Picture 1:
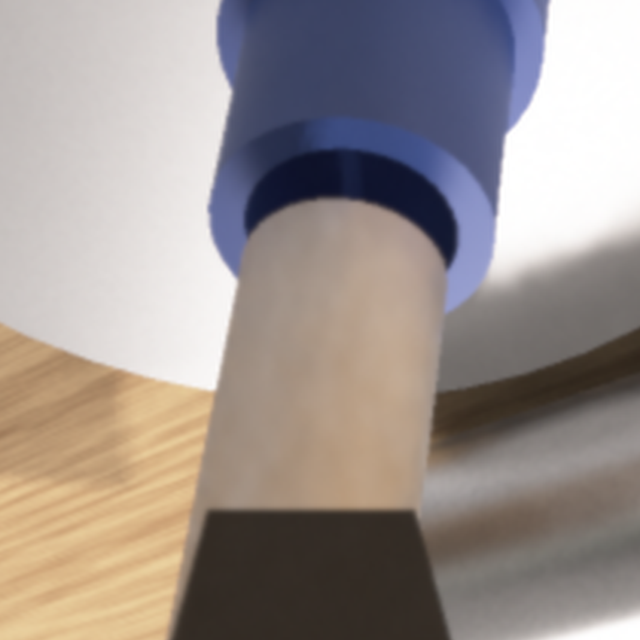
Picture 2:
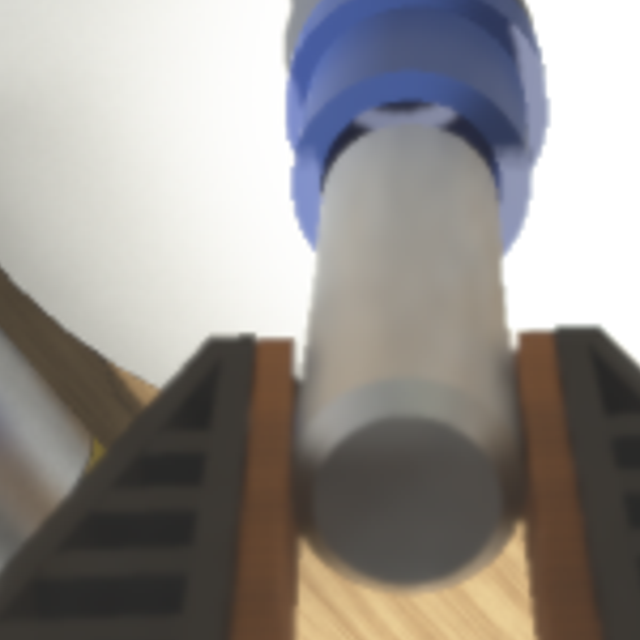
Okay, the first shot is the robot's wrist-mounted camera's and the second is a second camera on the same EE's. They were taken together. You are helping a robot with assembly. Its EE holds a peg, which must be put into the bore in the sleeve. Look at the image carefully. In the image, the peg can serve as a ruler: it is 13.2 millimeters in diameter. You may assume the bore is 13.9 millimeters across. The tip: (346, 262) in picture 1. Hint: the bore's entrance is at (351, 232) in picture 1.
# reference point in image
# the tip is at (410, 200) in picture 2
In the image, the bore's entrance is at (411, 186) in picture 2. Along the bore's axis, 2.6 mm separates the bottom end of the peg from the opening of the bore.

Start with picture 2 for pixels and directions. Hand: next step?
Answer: It's lined up and straight, so guide it straight in.
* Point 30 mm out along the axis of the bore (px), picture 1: (288, 628)
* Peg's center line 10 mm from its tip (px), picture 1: (327, 383)
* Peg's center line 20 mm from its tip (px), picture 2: (408, 319)
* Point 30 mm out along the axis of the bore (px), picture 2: (397, 373)
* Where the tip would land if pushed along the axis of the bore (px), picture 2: (411, 187)
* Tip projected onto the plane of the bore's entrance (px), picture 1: (351, 232)
